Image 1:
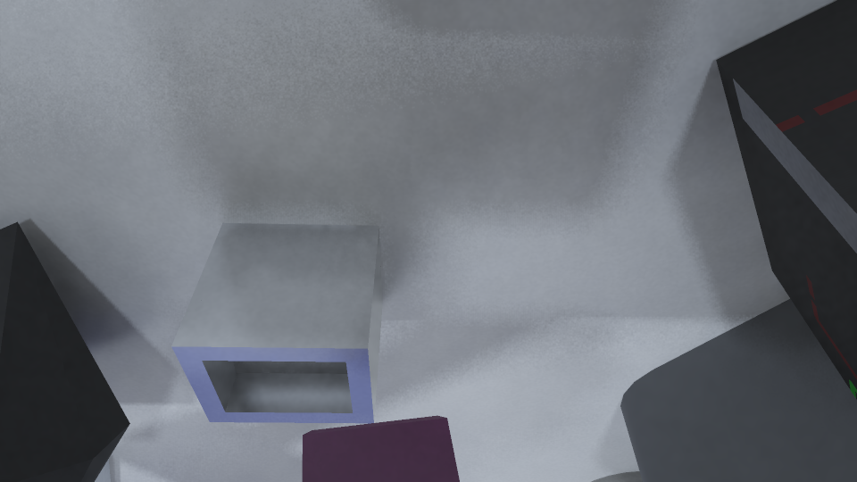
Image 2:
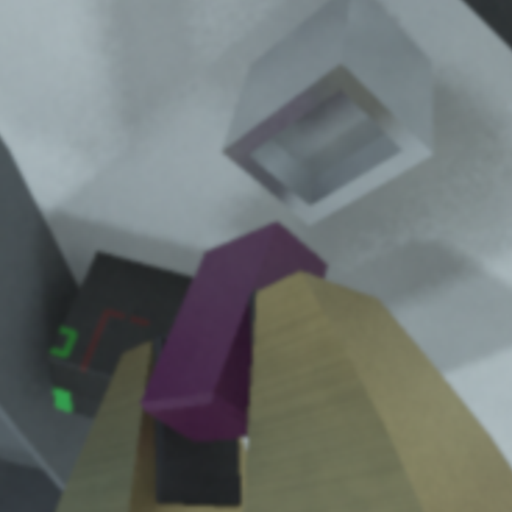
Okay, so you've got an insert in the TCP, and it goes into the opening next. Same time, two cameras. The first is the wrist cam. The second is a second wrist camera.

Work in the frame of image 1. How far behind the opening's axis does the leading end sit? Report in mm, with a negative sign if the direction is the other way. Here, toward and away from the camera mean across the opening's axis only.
-6.2

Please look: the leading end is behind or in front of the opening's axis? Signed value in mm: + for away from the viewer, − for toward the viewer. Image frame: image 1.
-6.2

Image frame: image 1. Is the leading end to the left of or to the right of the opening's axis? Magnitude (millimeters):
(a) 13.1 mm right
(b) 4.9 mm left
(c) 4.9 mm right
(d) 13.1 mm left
a

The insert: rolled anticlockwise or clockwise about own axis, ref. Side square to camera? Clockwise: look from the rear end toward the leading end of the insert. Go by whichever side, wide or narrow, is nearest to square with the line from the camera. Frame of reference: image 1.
clockwise

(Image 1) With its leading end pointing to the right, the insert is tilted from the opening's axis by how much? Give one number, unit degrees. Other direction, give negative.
-8

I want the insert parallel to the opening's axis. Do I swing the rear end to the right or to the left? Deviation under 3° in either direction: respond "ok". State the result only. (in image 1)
left
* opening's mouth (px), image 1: (282, 388)
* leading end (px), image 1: (376, 441)
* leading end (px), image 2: (266, 252)
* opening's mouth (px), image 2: (324, 152)
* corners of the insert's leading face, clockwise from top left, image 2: (214, 248), (278, 221), (321, 257), (255, 280)
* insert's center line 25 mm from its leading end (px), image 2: (211, 399)
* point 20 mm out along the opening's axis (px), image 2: (304, 254)
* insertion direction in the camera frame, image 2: [0.31, -0.74, 0.60]
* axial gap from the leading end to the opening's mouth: 9.6 mm
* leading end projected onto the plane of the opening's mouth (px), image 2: (277, 208)
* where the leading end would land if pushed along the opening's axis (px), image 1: (380, 374)
